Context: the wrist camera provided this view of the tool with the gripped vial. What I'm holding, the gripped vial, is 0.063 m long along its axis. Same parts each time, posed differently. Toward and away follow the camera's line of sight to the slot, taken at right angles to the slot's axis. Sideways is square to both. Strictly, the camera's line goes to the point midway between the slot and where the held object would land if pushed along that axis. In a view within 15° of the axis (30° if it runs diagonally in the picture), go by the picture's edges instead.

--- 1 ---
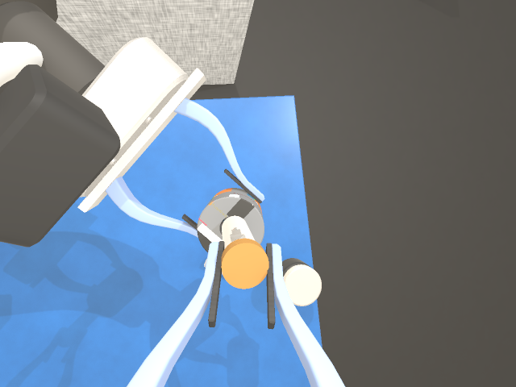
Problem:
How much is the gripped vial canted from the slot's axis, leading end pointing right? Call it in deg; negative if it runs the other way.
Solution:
-7

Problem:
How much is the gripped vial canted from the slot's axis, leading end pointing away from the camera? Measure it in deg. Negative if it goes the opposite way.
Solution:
4

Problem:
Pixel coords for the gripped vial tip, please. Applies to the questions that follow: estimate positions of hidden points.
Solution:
(234,227)

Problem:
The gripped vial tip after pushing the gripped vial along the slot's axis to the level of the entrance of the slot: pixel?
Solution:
(234,226)

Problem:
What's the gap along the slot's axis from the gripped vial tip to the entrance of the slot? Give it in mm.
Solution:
3.3 mm

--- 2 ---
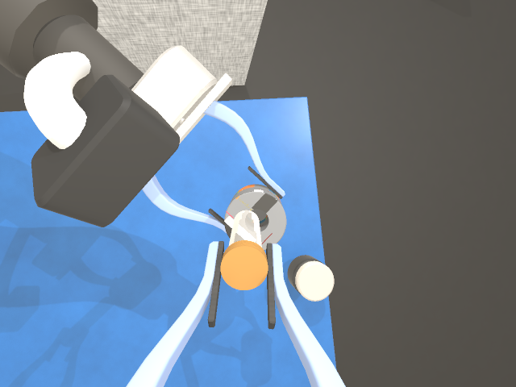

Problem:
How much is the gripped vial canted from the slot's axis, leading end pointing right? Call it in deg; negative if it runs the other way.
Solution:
-1

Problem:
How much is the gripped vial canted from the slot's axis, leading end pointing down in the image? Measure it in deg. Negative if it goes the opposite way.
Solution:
-2

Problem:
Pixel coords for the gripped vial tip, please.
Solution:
(246,222)

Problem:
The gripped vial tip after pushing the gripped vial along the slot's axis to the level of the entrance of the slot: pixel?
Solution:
(247,215)

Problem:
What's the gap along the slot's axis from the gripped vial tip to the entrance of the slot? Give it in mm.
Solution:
Unclear at this size: roughly 2 to 22 mm. A closer look would help.

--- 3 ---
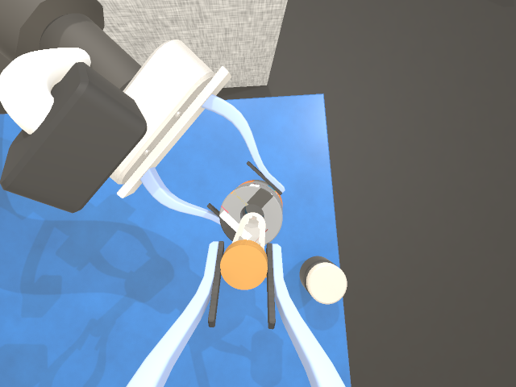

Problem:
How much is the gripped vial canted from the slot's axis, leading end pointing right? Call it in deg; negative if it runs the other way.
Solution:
-3

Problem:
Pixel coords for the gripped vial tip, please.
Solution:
(252,224)

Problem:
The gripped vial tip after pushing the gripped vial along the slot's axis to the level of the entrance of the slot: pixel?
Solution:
(255,219)

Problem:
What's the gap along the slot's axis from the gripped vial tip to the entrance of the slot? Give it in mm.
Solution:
Unclear at this size: roughly 0 to 18 mm. A closer look would help.

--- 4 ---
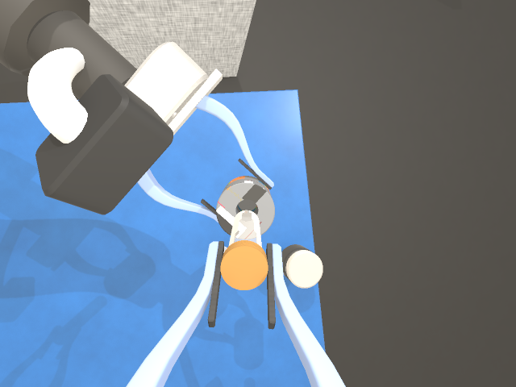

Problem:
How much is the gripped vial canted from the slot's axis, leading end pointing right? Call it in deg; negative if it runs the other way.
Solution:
0

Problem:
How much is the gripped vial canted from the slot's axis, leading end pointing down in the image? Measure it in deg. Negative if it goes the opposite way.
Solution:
0

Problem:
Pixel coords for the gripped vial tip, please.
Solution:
(246,222)

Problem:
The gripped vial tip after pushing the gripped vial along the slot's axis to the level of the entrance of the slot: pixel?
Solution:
(247,210)

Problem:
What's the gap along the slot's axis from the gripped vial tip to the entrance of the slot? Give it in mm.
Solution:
Unclear from nearly end-on: roughly 13 to 34 mm. A side view would help.

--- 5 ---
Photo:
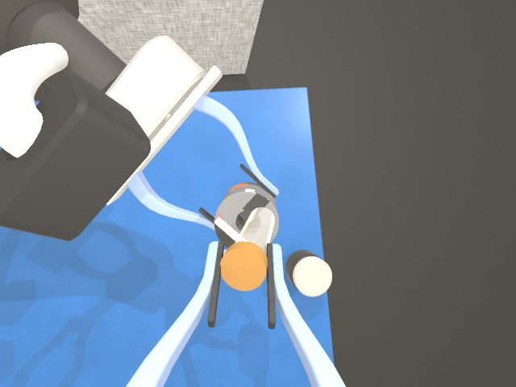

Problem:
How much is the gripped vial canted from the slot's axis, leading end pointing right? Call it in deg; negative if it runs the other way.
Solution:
8

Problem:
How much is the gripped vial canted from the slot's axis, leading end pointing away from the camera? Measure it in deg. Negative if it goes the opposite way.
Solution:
-3

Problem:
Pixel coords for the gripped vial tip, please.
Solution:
(262,218)

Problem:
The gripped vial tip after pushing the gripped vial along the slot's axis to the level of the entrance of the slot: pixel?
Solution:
(262,215)

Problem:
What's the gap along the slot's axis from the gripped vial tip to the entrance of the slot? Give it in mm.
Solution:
8.8 mm

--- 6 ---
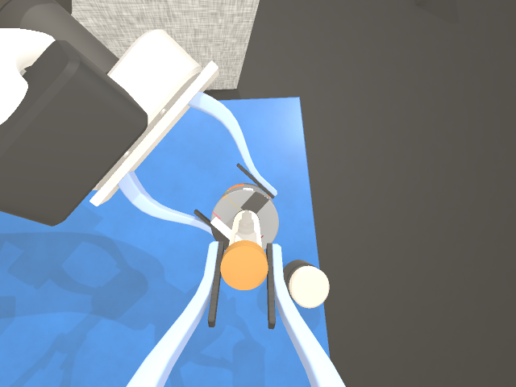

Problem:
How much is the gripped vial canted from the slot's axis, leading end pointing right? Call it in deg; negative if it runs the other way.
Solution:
0

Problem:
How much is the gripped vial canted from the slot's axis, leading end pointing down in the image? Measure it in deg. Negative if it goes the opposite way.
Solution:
-3

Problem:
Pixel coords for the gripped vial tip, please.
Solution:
(246,222)

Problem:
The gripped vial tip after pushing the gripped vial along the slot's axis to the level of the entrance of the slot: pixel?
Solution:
(246,221)

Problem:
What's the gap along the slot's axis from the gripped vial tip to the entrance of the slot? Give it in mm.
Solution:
Unclear from nearly end-on: roughly 0 to 5 mm. A side view would help.
